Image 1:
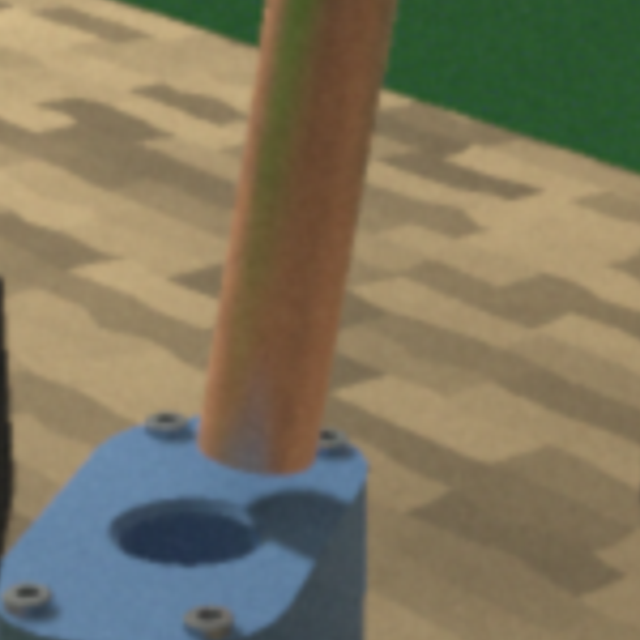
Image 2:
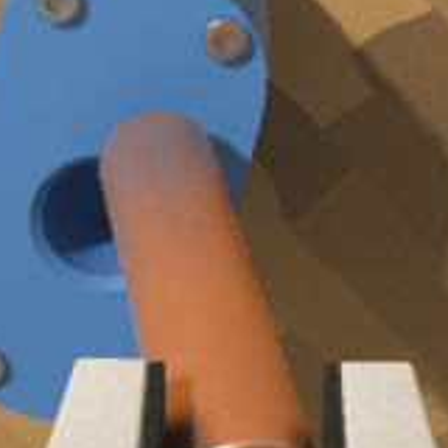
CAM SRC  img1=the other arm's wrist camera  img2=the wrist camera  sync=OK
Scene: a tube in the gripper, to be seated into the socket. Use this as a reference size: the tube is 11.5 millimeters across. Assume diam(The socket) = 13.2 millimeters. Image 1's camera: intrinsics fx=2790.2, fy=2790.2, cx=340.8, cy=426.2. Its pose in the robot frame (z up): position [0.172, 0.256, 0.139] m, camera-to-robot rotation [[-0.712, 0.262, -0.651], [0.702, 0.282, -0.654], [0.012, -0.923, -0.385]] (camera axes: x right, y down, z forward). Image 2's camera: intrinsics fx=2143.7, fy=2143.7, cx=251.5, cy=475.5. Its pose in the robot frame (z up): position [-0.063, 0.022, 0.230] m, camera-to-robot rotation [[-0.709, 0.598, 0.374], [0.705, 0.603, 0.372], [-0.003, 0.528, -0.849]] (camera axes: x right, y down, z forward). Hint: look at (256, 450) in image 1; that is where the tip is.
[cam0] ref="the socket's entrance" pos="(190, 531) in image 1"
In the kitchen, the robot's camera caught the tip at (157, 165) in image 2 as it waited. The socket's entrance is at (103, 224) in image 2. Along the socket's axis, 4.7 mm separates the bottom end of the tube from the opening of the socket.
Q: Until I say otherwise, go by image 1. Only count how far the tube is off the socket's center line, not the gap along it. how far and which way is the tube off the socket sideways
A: 6.3 mm right
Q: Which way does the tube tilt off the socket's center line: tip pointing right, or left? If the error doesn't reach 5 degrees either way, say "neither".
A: left
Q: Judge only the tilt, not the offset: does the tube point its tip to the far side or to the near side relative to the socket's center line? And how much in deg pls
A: 0 degrees
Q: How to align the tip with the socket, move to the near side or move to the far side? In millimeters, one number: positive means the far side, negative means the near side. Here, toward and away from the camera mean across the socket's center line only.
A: -8.3
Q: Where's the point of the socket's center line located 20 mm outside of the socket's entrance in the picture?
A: (188, 331)
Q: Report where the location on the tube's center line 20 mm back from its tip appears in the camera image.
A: (289, 255)
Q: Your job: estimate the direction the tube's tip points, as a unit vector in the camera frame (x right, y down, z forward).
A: [-0.17, 0.91, 0.38]
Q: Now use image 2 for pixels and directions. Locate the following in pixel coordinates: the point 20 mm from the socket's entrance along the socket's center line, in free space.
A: (90, 314)
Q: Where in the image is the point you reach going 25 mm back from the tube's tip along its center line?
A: (188, 277)
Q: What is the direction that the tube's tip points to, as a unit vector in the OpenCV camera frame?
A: [-0.15, -0.52, 0.84]
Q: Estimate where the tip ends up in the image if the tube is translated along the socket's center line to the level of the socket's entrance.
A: (159, 146)
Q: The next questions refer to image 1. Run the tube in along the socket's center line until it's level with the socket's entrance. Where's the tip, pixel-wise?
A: (256, 494)
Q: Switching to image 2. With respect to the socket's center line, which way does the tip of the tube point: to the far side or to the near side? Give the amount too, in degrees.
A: 1 degree to the far side
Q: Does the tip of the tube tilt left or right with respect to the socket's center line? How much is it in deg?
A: 9 degrees left
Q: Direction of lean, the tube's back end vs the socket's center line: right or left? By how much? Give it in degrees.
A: 9 degrees right
